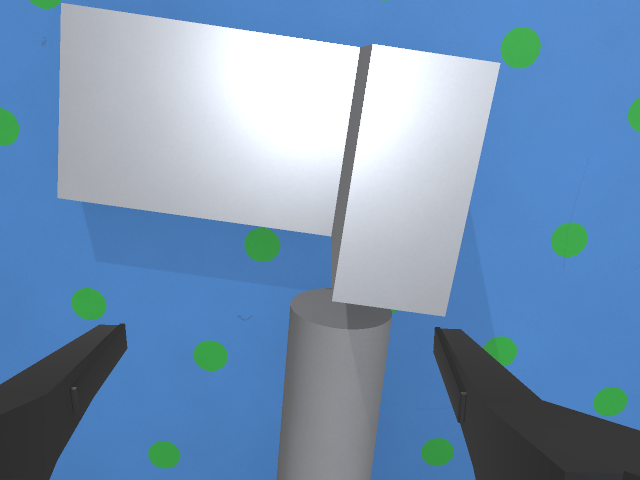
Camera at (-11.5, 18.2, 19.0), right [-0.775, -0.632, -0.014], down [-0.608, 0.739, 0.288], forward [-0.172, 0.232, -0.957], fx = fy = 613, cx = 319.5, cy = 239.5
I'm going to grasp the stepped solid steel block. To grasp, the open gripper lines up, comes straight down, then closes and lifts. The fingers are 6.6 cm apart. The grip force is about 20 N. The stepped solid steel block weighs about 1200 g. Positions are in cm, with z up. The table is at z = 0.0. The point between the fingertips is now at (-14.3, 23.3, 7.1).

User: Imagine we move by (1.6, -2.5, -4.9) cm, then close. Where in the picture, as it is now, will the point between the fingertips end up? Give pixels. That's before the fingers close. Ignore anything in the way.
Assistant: (304, 164)

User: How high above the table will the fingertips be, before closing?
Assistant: 2.2 cm

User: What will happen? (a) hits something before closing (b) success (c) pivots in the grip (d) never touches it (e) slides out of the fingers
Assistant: a

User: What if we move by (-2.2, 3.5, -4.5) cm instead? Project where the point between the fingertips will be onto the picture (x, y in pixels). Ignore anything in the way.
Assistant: (276, 394)

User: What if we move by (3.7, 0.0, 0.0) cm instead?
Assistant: (136, 231)
